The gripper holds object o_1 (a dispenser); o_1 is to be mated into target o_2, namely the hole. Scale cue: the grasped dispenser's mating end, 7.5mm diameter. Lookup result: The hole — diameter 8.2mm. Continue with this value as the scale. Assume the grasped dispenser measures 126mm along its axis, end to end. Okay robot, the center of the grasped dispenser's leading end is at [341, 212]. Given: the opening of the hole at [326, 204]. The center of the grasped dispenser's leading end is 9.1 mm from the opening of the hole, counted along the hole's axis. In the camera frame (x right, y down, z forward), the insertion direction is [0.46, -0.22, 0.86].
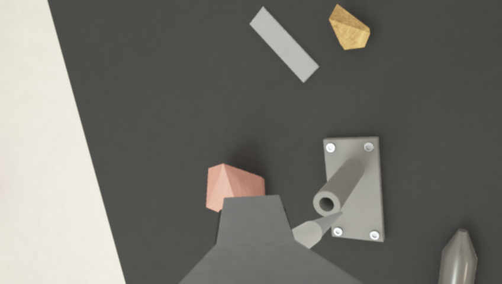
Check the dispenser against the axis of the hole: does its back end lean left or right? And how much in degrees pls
0°

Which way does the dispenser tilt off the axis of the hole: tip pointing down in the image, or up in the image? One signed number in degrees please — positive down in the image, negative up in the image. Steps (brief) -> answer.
Tip at [341, 212]
50 mm back along its center line: [312, 231]
If it were straight, that would be at [308, 264]
The difference has a component of 31.0 px up in the image
At about 2.35 px/mm, that's 31.0 / 2.35 = 13.2 mm
Its back end leans asin(13.2 / 50) = 15° that way, so its tip points down in the image
Answer: +15

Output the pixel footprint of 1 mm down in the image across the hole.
1.7

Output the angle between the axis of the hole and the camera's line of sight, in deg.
28°

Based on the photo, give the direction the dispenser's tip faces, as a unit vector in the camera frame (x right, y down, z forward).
[0.44, 0.04, 0.89]

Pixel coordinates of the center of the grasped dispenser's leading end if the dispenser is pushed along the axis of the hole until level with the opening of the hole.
[345, 205]
